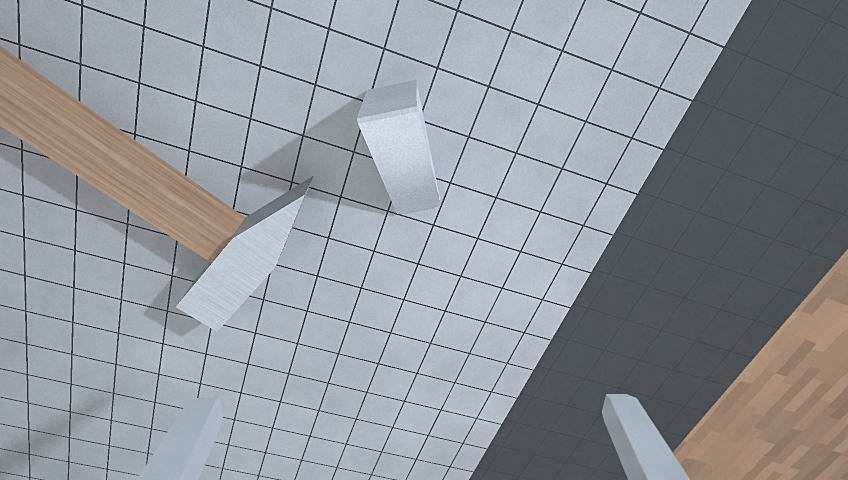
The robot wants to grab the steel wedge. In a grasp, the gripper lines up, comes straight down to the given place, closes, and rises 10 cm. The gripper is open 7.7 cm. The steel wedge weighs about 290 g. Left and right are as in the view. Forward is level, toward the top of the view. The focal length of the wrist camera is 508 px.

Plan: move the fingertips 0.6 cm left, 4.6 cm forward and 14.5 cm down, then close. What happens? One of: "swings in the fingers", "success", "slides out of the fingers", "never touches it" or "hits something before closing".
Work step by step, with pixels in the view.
Open fingertips: (304, 52) and (492, 53)
Their height above the table: 1.6 cm
Way in: clear.
Between the pads: nothing. They close 1.0 cm to the side of it.
Answer: never touches it

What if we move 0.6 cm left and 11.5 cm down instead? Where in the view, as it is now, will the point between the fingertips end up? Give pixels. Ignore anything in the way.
(398, 186)

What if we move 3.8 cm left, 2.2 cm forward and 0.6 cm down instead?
(213, 299)

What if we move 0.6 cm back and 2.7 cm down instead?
(414, 341)

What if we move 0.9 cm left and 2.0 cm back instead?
(375, 472)

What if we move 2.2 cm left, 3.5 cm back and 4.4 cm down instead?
(343, 380)
